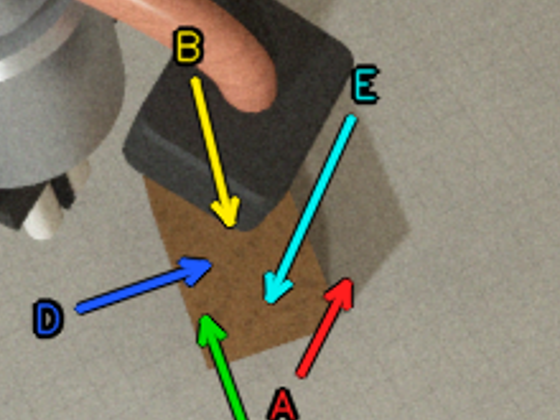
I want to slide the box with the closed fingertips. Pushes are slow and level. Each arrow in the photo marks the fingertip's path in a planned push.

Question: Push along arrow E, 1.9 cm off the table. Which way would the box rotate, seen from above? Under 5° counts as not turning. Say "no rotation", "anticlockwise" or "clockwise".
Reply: clockwise
